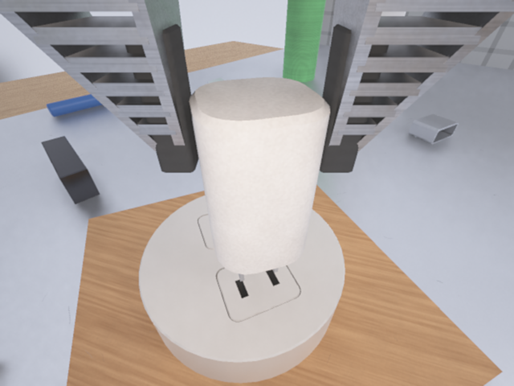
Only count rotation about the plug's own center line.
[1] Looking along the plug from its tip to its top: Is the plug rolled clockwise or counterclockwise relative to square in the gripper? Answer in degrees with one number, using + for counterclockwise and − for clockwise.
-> -16.2
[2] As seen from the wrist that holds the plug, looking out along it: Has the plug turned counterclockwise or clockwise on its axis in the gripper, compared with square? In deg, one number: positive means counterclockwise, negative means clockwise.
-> 16.2
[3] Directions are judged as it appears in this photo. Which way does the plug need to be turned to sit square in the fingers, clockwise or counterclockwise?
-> Clockwise
